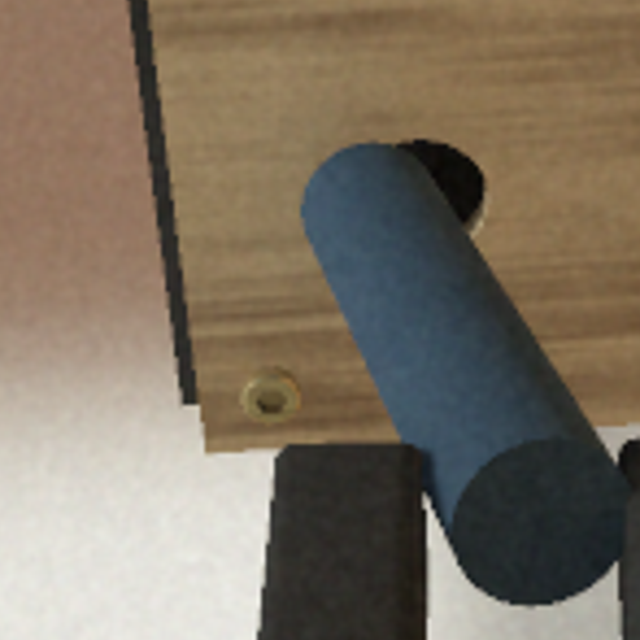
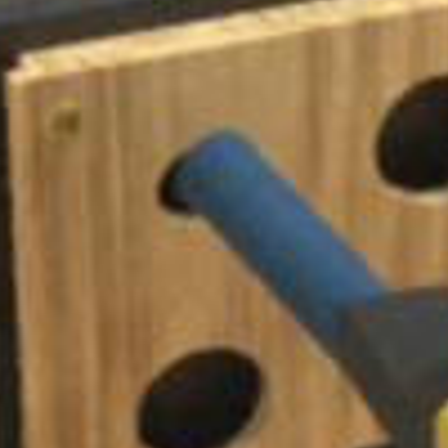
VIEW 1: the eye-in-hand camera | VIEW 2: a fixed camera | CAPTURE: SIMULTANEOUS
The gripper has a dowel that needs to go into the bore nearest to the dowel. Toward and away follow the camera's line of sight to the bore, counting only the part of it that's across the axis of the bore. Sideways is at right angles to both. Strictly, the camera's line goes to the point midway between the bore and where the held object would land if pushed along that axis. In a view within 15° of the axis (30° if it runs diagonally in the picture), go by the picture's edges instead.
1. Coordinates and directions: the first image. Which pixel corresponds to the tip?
(369, 208)
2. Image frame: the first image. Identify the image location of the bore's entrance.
(419, 201)
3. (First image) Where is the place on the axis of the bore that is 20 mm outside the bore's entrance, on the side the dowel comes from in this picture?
(436, 358)
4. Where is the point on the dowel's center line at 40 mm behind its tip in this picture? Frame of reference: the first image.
(501, 447)
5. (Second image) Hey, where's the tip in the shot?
(213, 166)
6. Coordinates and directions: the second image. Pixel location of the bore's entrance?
(198, 186)
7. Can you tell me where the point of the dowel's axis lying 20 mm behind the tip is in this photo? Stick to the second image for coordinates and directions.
(307, 267)
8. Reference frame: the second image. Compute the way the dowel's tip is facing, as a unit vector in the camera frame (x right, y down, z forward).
[-0.48, -0.48, 0.74]
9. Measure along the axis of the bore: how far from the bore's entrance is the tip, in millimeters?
2.4 mm
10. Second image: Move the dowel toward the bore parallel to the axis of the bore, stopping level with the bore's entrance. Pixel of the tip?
(206, 156)
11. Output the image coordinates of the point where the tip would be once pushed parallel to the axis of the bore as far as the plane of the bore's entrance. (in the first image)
(368, 191)
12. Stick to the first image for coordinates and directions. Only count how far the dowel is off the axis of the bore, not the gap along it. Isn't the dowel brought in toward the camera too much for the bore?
Yes
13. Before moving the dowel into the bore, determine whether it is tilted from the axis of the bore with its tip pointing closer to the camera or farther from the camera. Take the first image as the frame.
Farther
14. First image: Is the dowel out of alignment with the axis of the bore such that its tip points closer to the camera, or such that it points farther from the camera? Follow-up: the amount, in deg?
Farther, 10 degrees
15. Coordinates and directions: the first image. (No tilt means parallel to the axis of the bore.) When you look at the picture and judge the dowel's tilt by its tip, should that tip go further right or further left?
The tip should go further right.
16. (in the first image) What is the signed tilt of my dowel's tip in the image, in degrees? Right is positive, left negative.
-9°
